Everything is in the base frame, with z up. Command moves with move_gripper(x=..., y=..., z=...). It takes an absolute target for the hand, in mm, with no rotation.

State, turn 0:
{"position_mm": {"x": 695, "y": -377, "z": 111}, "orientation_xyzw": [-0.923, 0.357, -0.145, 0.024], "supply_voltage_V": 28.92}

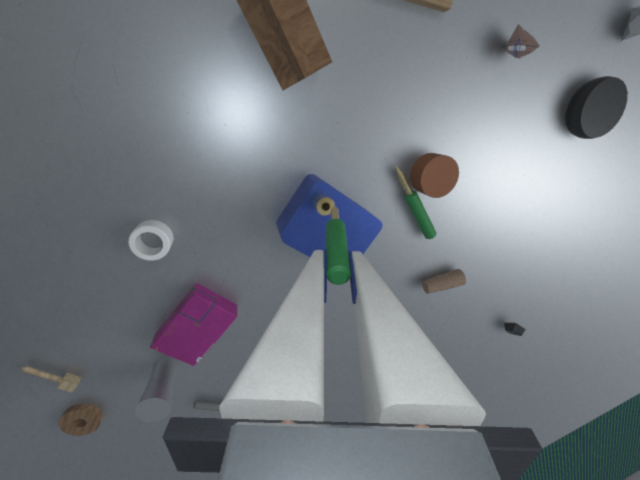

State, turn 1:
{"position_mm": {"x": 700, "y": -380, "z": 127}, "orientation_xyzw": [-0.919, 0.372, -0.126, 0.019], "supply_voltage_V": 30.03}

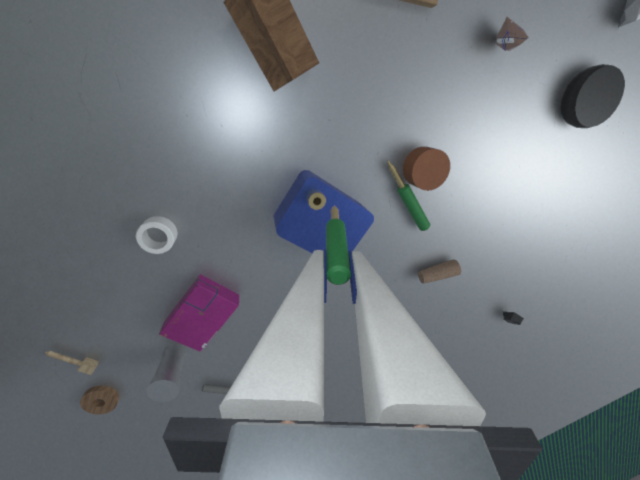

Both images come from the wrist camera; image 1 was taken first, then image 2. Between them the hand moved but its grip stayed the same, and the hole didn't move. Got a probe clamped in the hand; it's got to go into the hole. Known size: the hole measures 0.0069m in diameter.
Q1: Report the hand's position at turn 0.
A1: {"x": 695, "y": -377, "z": 111}
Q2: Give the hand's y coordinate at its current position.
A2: -380 mm
